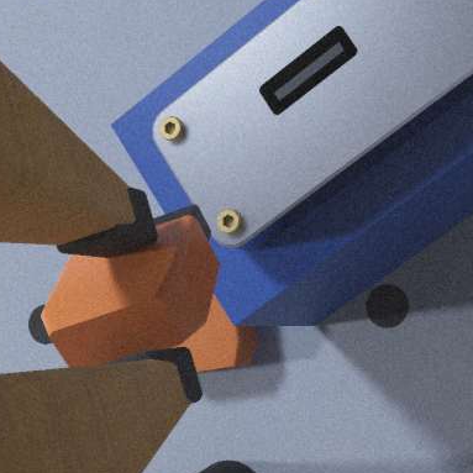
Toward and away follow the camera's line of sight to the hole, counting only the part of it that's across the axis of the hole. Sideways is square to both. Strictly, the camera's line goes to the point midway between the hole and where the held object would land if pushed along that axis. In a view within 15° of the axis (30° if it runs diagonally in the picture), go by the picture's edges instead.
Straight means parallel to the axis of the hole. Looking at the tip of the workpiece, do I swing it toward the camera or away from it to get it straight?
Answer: Toward
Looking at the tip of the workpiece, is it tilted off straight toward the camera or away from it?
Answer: Away
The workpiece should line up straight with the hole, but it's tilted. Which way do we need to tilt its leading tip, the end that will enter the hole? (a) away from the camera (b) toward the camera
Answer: b
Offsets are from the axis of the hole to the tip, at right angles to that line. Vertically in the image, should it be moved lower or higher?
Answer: Higher
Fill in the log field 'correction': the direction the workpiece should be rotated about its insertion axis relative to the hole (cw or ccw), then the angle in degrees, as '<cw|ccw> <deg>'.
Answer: ccw 18
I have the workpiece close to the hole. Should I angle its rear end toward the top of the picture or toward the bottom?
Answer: Top
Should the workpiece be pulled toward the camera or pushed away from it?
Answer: pulled
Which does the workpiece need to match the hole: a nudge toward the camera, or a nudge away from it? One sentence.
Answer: It needs a nudge toward the camera.
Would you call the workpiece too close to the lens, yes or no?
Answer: No
